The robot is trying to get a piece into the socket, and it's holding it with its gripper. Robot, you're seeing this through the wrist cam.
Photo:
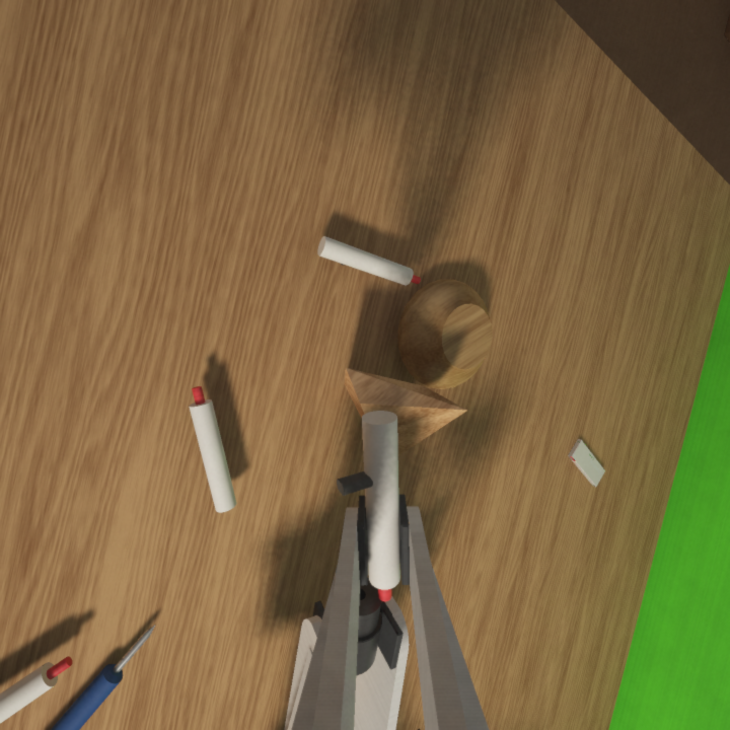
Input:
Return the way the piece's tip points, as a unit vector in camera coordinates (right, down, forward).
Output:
[0.04, 0.97, 0.25]
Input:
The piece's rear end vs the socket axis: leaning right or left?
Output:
left
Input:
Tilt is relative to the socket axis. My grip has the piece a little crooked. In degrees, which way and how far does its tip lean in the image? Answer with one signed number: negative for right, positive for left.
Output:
-10°
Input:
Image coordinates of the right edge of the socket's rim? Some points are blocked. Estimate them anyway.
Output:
(365, 595)
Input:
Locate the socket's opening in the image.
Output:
(358, 594)
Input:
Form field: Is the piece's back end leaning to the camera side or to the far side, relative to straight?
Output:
The back end leans 2° to the camera side.
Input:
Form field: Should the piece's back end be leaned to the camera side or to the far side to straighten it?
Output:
The back end should be leaned 2° to the far side.
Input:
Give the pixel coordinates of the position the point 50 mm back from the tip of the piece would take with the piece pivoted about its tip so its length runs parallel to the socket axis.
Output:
(410, 465)
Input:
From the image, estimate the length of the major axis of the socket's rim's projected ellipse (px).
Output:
14 px
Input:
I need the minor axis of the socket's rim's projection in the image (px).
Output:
12 px
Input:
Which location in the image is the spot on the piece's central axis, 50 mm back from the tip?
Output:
(381, 464)
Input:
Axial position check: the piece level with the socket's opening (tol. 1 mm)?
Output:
yes
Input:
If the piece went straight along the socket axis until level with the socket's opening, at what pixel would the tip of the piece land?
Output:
(384, 597)
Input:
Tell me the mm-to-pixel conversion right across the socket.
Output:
2.9
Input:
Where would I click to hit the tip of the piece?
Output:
(385, 595)
